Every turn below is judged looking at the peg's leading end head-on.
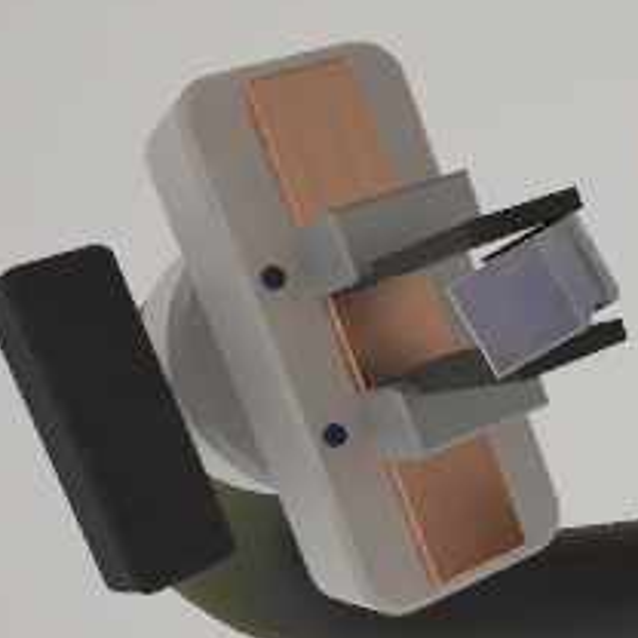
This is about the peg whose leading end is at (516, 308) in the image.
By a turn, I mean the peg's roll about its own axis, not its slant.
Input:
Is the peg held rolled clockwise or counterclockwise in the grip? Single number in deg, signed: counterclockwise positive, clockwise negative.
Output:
11

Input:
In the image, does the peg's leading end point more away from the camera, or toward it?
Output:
Toward
